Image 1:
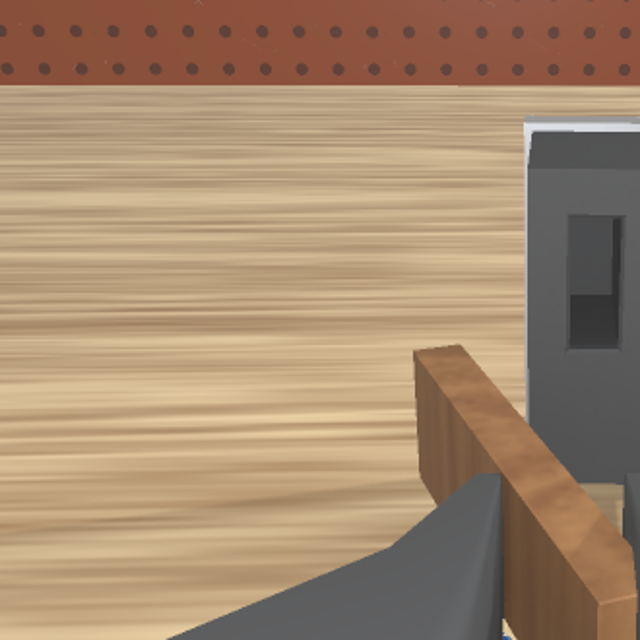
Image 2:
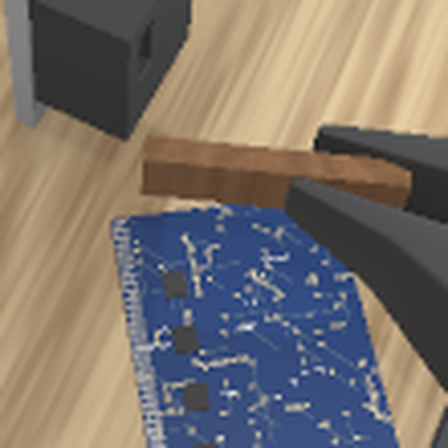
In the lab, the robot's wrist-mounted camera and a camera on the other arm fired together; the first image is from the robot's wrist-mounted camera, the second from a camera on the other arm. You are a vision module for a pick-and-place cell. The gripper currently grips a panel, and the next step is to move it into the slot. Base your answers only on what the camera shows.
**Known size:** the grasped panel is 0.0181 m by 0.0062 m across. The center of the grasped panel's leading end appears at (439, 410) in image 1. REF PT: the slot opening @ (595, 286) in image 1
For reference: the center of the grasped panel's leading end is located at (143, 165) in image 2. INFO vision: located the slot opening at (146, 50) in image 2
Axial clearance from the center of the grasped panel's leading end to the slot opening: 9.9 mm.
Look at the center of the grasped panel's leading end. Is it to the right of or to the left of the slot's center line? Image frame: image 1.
left
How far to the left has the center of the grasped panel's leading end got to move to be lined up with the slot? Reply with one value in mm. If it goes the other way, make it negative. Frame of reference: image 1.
-18.9
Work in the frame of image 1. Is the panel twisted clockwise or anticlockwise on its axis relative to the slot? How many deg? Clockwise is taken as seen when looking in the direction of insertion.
1 deg anticlockwise
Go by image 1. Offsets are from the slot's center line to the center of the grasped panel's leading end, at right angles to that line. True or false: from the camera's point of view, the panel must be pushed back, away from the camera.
False
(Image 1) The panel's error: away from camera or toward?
Away from the camera.
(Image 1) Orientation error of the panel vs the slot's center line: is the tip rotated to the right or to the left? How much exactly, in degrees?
22 deg left
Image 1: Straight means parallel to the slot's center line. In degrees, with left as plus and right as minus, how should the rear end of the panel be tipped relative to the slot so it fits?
+22°
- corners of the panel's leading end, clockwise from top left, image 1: (412, 350), (459, 343), (464, 467), (419, 475)
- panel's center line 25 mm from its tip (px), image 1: (500, 498)
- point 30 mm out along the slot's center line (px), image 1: (602, 370)
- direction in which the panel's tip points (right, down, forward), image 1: [-0.37, -0.38, 0.85]
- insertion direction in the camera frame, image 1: [0.00, -0.39, 0.92]
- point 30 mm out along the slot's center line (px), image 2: (265, 102)
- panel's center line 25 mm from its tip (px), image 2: (251, 176)
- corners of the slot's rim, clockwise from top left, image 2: (154, 17), (151, 60), (139, 81), (140, 39)
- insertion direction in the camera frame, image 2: [-0.88, -0.39, 0.26]
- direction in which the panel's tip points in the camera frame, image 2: [-0.99, -0.10, 0.06]
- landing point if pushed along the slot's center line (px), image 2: (105, 147)
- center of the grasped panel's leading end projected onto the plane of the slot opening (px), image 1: (446, 381)
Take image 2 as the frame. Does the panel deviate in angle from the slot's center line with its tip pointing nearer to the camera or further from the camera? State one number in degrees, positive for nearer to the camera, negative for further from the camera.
11
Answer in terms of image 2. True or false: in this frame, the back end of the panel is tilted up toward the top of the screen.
True
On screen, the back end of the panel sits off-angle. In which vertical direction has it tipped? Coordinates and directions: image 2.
Up
